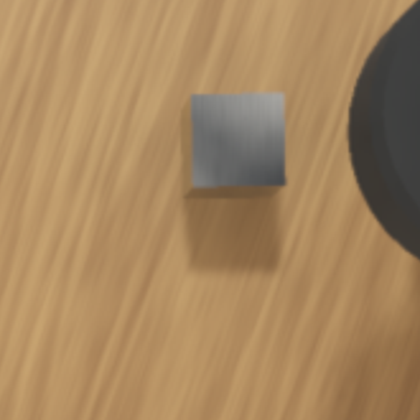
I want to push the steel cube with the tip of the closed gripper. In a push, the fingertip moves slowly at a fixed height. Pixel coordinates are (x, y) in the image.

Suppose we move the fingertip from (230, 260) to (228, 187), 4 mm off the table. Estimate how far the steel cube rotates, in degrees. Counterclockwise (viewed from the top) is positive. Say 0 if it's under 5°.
0
